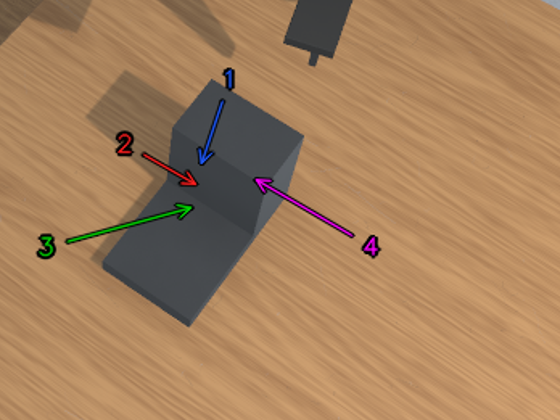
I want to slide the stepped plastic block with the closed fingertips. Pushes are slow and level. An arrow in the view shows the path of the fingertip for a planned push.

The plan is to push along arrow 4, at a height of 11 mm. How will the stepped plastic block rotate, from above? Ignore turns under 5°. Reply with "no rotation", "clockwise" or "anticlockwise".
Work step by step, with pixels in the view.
The push goes from (352, 235) to (256, 179).
In the view, it goes mostly left.
The center of mass is at (220, 182). Projected to the push's height, it's at (217, 197).
The push's line passes above the center of mass.
Pushing left, above the center of mass, turns it counterclockwise.
Answer: anticlockwise
